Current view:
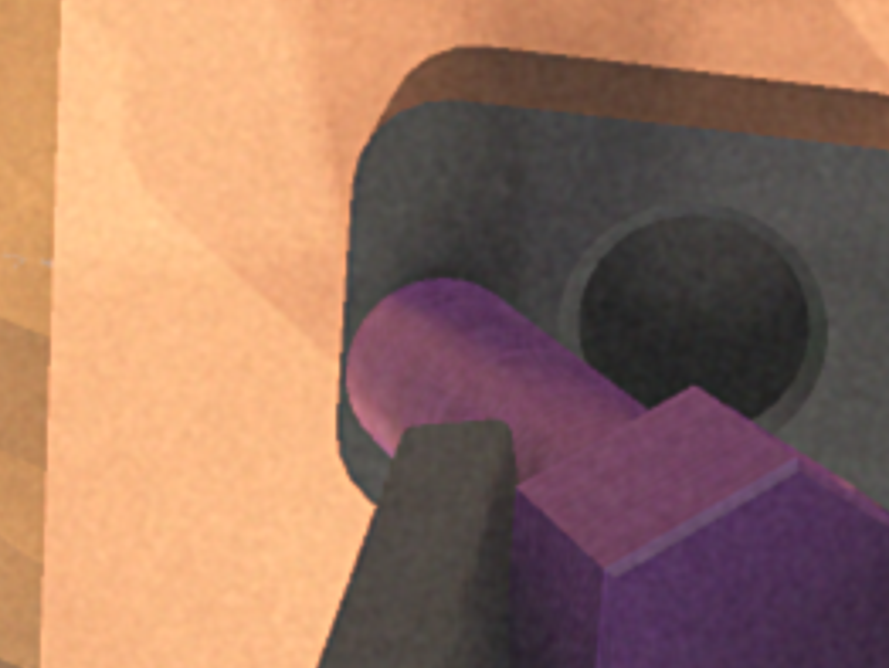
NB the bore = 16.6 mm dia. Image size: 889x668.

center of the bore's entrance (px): [693, 332]
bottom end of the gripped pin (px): [439, 369]
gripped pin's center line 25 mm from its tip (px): [547, 465]
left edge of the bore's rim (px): [579, 306]
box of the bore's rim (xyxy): [577, 220, 809, 440]
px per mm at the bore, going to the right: 14.0
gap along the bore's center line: 5 mm
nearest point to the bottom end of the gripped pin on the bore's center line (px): [691, 354]
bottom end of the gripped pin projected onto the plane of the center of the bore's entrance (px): [447, 347]
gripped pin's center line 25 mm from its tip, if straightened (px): [394, 498]
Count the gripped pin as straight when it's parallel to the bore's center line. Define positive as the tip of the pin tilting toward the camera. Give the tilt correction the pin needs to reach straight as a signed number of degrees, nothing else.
9
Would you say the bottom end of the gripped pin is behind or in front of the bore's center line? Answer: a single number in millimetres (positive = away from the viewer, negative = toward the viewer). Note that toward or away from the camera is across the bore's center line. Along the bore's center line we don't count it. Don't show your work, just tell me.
5
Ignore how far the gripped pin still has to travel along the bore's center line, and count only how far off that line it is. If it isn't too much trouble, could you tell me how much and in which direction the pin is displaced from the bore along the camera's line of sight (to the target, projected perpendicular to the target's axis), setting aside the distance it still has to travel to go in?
5 mm away from the camera
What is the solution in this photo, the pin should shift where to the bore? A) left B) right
B
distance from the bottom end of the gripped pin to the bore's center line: 18 mm
